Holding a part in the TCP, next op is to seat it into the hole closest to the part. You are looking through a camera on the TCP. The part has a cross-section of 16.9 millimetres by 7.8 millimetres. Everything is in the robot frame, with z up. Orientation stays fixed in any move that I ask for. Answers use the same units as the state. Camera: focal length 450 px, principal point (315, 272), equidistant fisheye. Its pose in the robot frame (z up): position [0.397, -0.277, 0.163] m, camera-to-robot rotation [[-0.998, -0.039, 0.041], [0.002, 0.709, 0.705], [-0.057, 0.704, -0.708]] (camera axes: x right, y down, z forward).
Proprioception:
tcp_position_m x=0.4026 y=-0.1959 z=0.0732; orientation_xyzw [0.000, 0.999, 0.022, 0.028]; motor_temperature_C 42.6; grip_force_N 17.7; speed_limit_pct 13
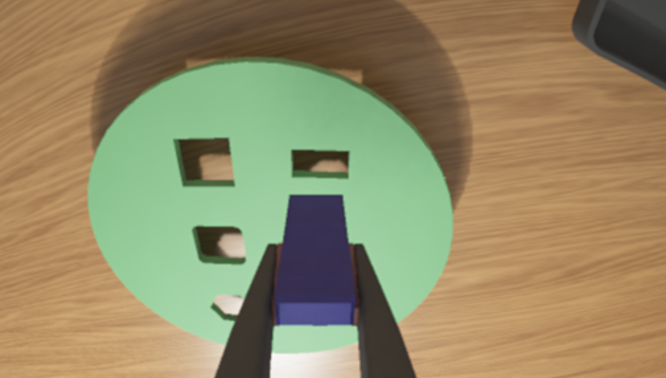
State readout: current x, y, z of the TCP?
x=0.4026 y=-0.1959 z=0.0732
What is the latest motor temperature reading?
42.6 C
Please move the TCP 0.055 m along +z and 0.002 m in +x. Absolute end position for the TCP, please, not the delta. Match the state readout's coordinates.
x=0.4046 y=-0.1959 z=0.1282
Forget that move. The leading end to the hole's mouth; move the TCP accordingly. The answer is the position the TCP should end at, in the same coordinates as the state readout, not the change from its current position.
x=0.4026 y=-0.1950 z=0.0470
